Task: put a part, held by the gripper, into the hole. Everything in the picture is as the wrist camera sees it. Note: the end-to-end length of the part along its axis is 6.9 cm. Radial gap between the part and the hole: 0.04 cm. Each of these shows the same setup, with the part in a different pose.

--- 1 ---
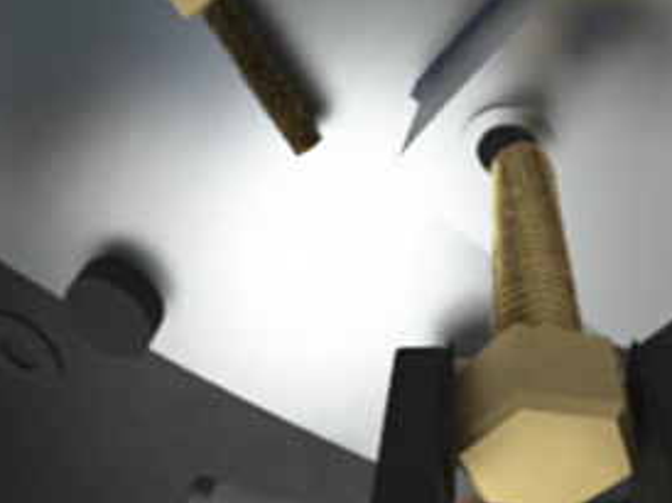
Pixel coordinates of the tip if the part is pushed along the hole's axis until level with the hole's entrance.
x=522, y=151

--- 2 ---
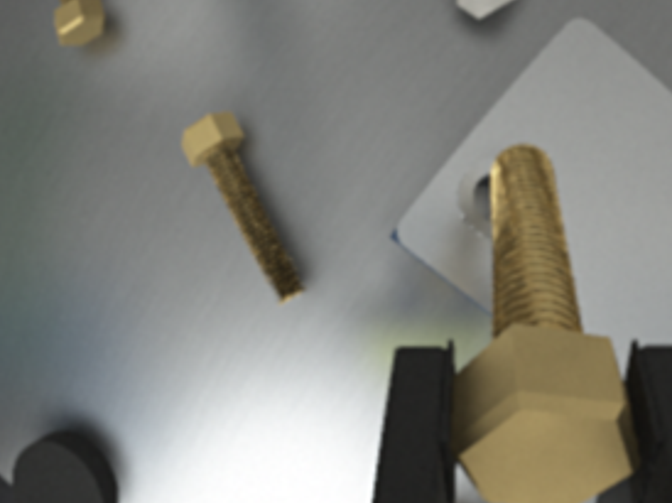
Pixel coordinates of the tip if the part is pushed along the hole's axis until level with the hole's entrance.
x=501, y=183

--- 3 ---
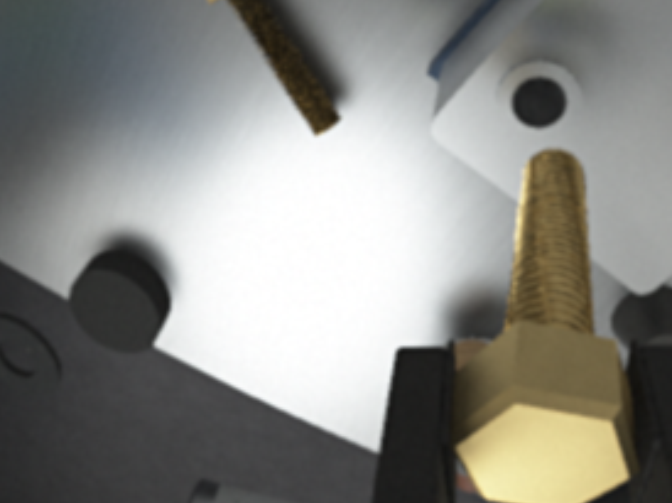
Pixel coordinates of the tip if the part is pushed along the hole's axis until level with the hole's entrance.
x=540, y=125

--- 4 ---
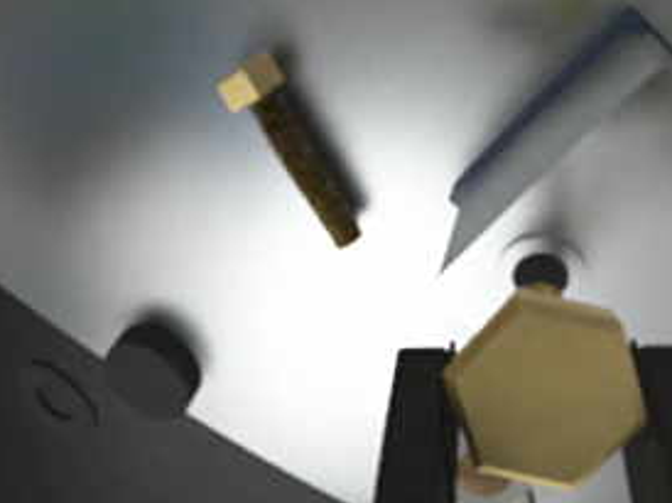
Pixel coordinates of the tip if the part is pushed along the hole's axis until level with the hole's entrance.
x=540, y=286

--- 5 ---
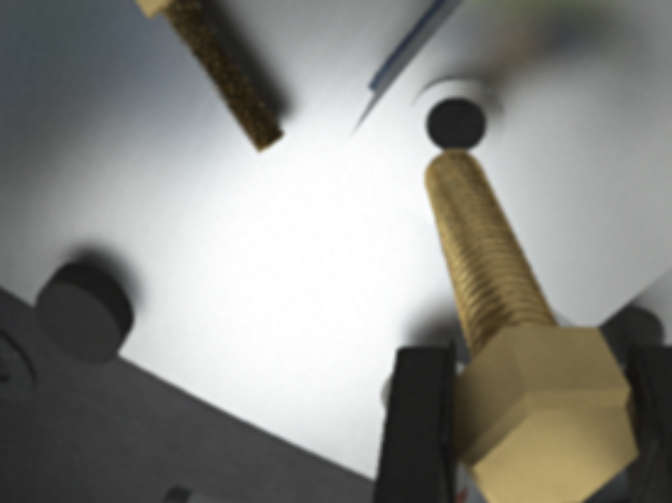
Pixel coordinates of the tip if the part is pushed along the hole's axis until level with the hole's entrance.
x=456, y=149

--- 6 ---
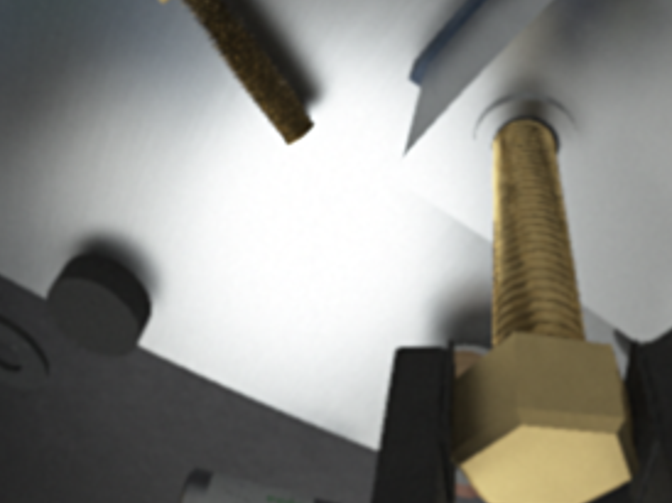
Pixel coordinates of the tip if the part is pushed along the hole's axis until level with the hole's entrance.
x=523, y=146
